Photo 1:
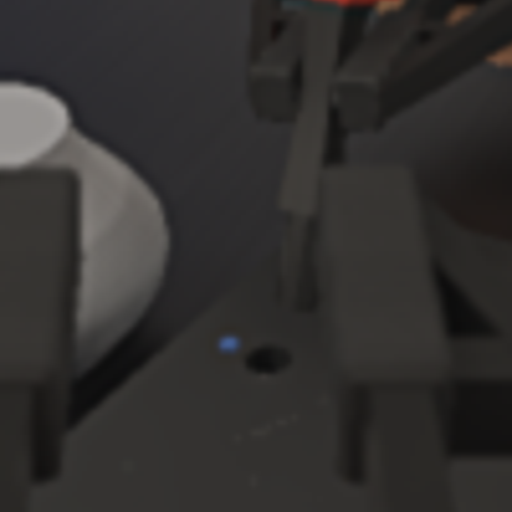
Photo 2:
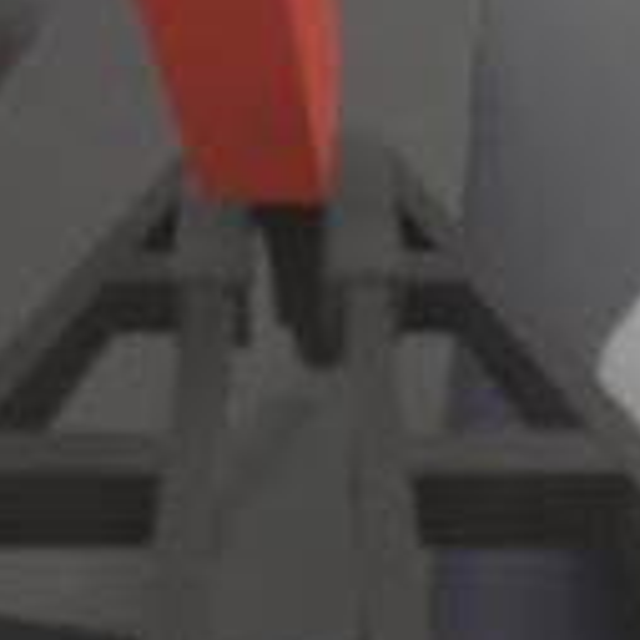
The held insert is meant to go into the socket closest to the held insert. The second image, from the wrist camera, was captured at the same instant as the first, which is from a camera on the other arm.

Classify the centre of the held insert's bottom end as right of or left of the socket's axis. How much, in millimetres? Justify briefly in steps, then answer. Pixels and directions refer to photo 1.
Bottom at [296, 305], socket at [267, 359]
Gap along the axis ≈ 3.3 mm
Pushed straight in, it lands at [298, 328]
Its miss has a component of 32.8 px right
Scale that way ≈ 8.51 px/mm
Offset = 32.8 / 8.51 = 3.9 mm
Answer: 3.9 mm right

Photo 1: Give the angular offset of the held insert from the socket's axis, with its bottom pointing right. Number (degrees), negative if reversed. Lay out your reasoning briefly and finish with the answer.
Bottom at [296, 305]
30 mm back along its center line: [331, 55]
If it were straight, that would be at [276, 78]
The difference has a component of 58.6 px right
At about 8.72 px/mm, that's 58.6 / 8.72 = 6.7 mm
Its tail end leans asin(6.7 / 30) = 13° that way, so its bottom points left
Answer: -13

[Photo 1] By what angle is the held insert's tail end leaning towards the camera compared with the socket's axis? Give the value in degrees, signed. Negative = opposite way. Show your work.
If it were straight, the held insert would be seen about 56° from end-on
It's seen about 74° from end-on
Its tail end leans 74 - 56 = 18° farther from the camera, so its bottom points closer to the camera
Answer: -18

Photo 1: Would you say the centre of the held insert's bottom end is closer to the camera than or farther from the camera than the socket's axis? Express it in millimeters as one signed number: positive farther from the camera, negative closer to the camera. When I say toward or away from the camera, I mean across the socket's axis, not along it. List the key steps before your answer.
Photo 1: bottom at [296, 305], socket at [267, 359]
Photo 2: bottom at [322, 347], socket at [331, 323]
Let g be the gap along the axis, d the offset away from photo 1's camera, and s the offset to the right in photo 1
s ≈ 3.8 mm
In photo 1 it looks 5.9 mm out along the axis: 0.81 g + 0.58 d - 0.01 s = 5.9
In photo 2 it looks -2.2 mm out along the axis: 0.73 g - 0.61 d - 0.3 s = -2.2
Solving: g = 3.3 mm, d = 5.7 mm
Answer: 5.7

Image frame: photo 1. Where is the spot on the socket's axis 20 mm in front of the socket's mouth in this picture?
[253, 209]

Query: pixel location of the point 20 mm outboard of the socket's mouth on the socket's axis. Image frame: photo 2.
[325, 160]

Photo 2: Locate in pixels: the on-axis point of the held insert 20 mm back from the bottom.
[298, 241]

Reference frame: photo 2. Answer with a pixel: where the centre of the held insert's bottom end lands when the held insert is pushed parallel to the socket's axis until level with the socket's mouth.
[323, 373]
